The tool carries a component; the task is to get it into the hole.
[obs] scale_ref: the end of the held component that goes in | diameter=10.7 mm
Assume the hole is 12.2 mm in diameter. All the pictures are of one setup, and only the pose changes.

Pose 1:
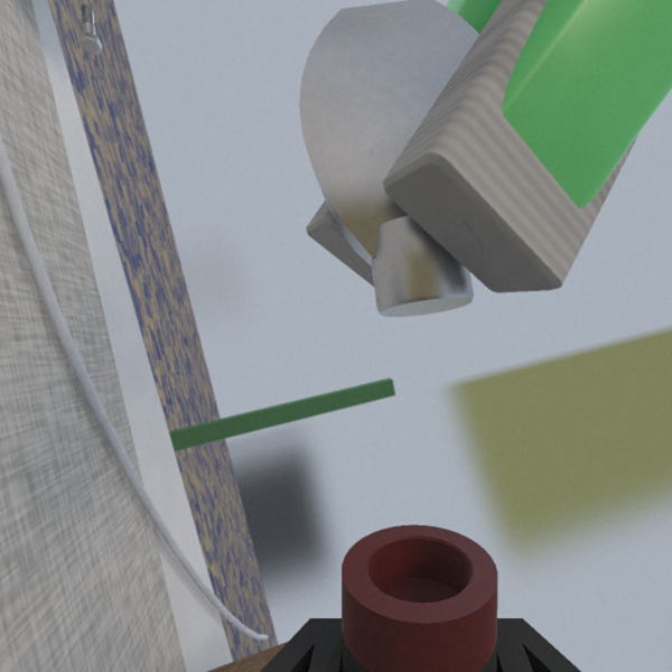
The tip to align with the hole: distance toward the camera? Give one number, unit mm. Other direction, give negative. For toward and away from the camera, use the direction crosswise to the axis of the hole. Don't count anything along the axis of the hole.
-1
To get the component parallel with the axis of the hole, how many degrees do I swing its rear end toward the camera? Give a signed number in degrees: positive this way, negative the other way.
8.8
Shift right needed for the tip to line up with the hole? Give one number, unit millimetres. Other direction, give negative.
-1

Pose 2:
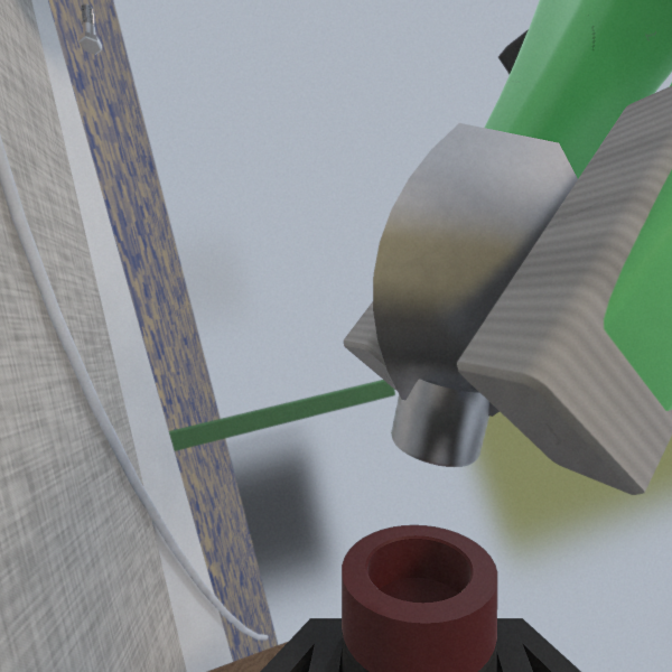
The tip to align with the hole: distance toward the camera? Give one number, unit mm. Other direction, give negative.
1
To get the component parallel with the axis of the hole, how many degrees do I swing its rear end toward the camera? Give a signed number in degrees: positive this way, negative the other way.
-5.4
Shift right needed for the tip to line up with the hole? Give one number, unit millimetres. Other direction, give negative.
-2

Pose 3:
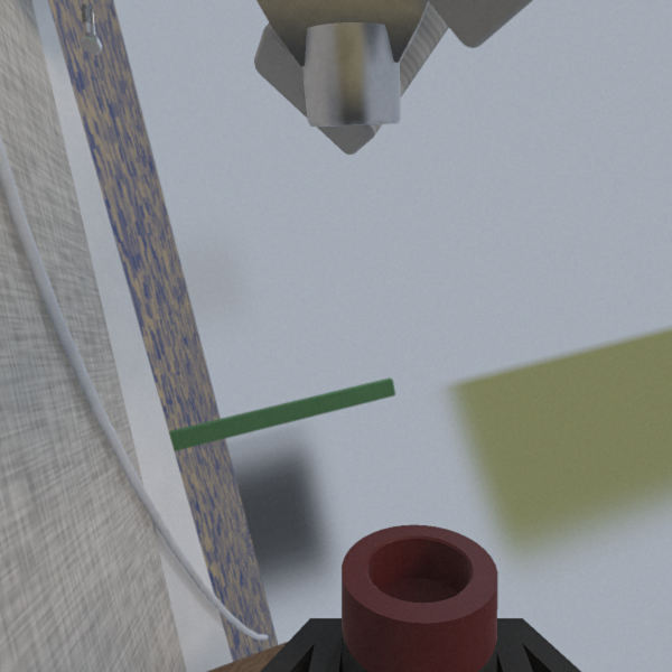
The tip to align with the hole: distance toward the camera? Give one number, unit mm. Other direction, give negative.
2
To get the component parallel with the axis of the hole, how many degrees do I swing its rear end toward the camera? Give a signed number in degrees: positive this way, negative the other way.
-22.8
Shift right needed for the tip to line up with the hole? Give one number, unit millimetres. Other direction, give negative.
7

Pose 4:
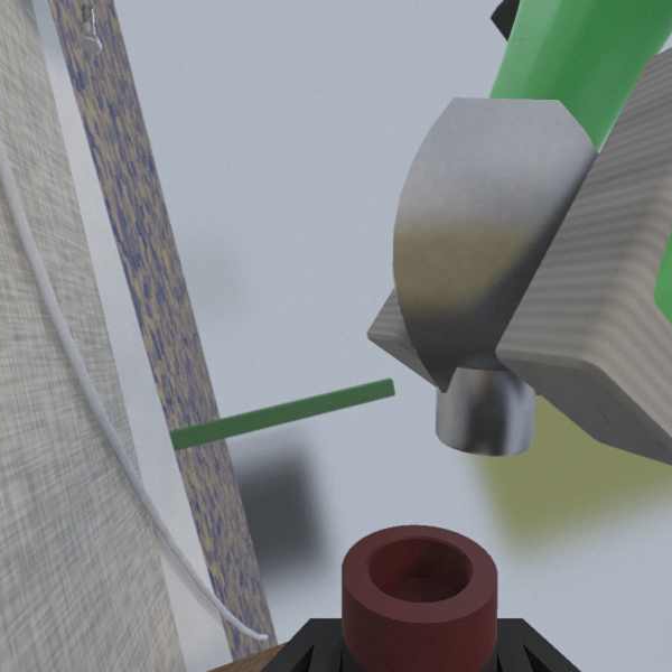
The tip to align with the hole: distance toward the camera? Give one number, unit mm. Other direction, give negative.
-1
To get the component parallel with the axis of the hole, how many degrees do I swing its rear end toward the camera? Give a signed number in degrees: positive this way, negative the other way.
-2.8
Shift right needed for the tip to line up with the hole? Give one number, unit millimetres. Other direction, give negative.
-7

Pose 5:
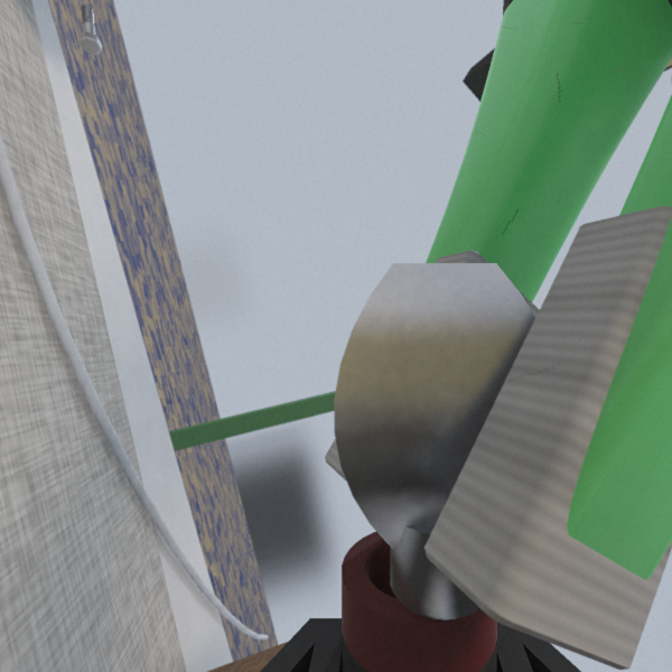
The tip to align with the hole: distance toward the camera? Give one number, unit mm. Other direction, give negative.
-4
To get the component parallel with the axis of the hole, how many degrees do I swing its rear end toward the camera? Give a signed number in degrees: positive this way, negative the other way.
0.0
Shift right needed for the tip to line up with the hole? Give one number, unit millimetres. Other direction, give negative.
-2

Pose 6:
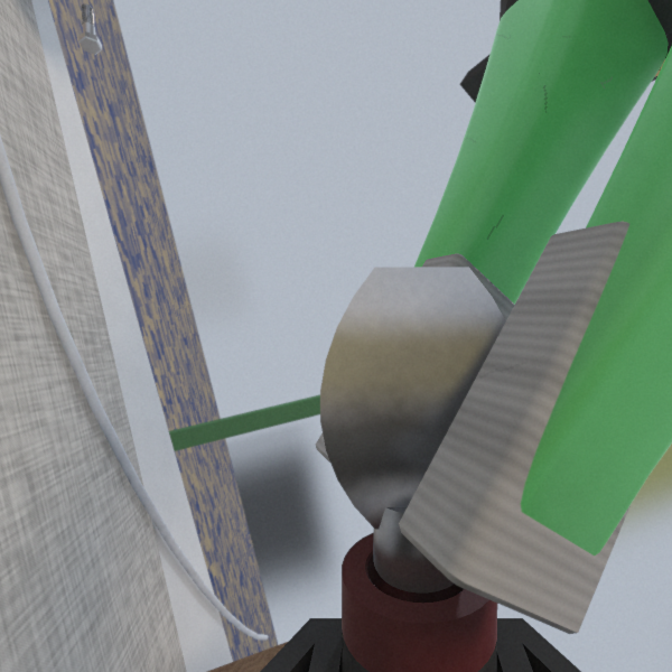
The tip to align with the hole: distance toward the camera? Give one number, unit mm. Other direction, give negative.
0
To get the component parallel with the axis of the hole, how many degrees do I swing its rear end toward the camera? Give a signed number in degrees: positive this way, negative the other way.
0.0
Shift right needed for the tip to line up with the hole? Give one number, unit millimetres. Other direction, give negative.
0

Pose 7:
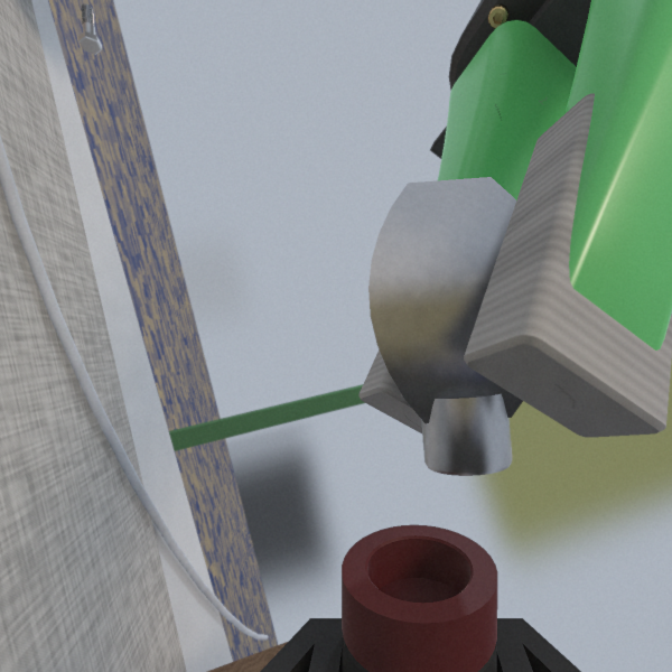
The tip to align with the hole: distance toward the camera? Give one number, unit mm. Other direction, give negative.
4
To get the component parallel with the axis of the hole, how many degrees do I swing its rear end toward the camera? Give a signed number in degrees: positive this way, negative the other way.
5.3
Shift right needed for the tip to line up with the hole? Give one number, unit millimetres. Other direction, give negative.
-6

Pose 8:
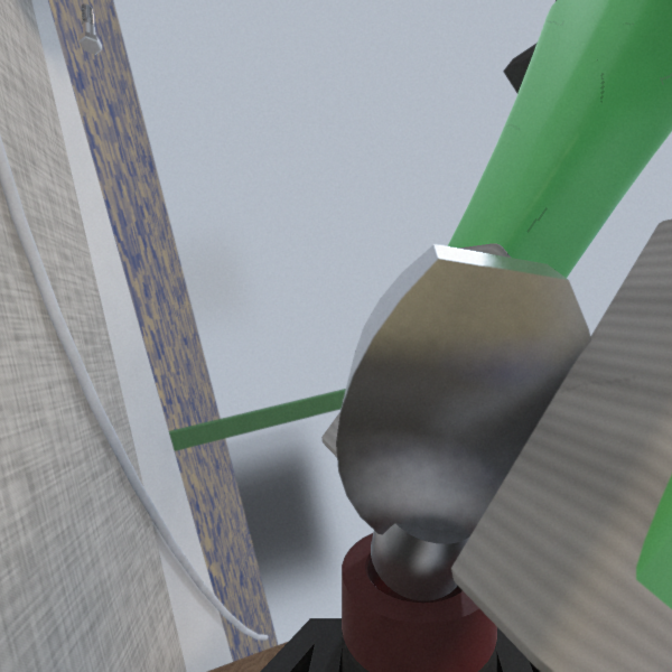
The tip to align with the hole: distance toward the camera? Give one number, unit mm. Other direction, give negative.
-2
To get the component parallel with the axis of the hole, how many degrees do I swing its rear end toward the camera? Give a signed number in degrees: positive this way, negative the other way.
-19.2
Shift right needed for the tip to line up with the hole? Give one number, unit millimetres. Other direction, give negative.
0
